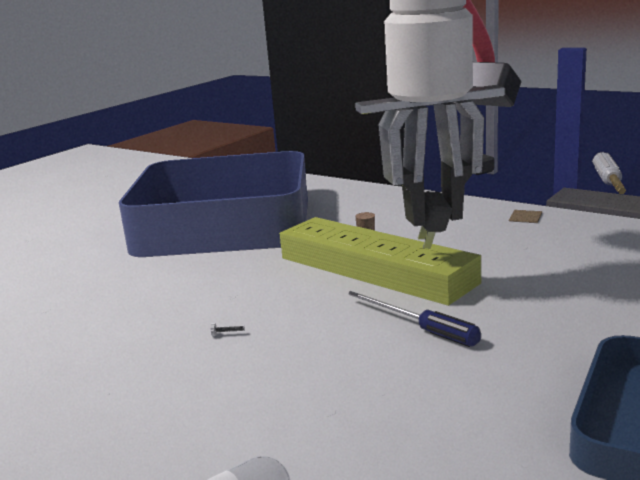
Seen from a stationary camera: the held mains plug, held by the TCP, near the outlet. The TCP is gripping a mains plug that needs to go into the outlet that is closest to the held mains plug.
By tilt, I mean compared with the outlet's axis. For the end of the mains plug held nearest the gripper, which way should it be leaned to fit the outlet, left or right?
left
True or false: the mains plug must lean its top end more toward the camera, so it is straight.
False
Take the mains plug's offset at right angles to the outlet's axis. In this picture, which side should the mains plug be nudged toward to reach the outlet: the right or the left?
It should be nudged toward the right.
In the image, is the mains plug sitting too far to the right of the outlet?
No
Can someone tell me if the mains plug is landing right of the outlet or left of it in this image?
It's landing left of it.
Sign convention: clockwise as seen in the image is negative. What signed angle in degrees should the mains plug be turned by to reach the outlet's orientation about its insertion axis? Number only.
35
